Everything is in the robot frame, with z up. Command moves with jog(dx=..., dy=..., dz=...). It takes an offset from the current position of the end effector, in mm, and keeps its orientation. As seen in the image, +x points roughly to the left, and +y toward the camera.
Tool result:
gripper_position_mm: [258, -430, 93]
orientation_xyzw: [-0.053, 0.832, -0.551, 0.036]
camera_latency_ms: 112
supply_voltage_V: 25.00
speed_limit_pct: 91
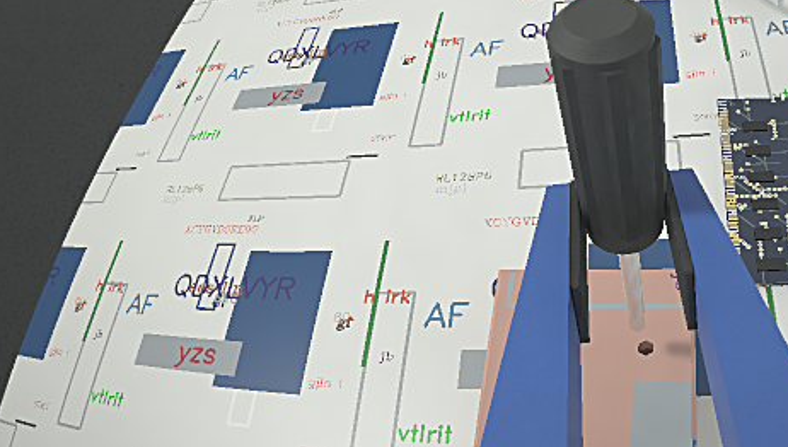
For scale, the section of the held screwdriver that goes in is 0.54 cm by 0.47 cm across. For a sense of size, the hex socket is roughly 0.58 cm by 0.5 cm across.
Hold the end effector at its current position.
jog(dx=0, dy=0, dz=0)
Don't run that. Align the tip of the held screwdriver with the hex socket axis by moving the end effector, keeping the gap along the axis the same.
jog(dx=-2, dy=1, dz=0)
